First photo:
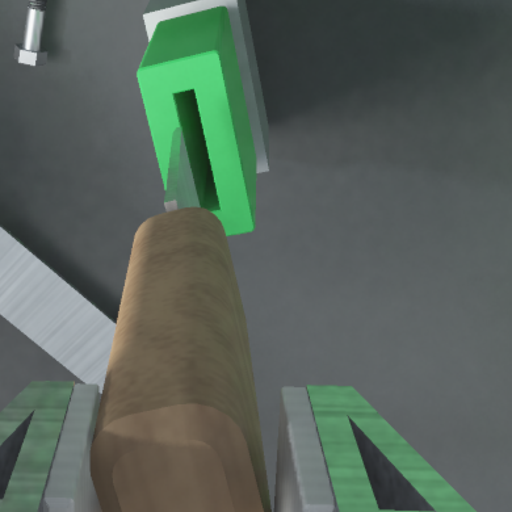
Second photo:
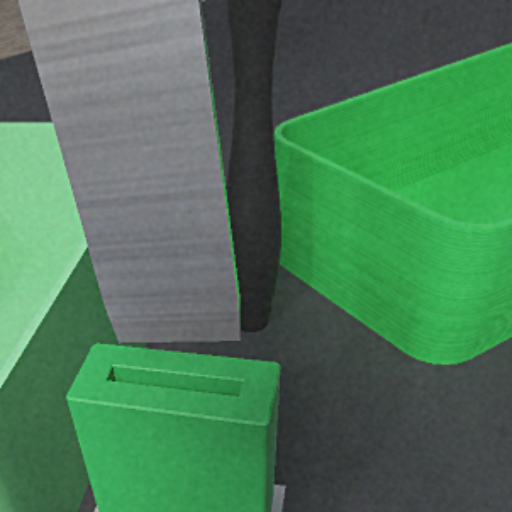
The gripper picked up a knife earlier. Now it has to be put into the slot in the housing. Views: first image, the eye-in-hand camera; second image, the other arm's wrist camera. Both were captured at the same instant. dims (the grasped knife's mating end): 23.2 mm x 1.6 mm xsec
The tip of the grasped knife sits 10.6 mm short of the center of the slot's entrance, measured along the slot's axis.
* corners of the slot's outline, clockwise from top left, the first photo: (173, 93), (194, 89), (220, 210), (201, 213)
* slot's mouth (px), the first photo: (197, 153)
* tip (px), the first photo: (192, 182)
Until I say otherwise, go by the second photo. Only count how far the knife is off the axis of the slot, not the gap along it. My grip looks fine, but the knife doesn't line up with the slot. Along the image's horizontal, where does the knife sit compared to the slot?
To the right of it.
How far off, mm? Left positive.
-1.6 mm
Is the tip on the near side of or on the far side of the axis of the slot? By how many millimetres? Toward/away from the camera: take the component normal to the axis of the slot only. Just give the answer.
near side, 1.6 mm
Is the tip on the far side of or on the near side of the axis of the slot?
near side
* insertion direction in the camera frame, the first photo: [0.15, -0.53, 0.84]
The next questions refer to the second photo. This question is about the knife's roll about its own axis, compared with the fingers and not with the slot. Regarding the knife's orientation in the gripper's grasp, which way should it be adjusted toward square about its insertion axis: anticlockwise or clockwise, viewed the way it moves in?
Clockwise
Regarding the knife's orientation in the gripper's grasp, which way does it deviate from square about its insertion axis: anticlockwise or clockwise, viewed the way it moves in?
Anticlockwise
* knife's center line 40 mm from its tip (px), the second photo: (127, 95)
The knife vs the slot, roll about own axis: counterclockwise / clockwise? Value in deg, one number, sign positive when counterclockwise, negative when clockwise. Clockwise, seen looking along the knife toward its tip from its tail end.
1
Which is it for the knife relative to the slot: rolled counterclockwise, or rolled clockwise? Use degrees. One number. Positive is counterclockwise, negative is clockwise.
1
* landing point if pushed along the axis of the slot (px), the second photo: (182, 384)
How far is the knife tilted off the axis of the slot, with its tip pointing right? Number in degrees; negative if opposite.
5
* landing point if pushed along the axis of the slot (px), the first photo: (195, 164)
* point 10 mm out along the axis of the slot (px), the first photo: (194, 170)
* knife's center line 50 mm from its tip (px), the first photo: (191, 257)
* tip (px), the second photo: (178, 340)
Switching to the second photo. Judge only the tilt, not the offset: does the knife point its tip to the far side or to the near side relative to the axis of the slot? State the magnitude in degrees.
near side, 7°
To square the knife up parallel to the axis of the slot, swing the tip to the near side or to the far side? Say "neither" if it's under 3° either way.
far side
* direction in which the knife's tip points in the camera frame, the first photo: [0.10, -0.41, 0.91]
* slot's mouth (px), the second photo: (173, 379)
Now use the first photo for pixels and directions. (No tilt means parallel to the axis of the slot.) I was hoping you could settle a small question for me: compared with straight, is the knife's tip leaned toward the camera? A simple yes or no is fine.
No
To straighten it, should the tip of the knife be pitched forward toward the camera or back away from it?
The tip should be pitched forward toward the camera.
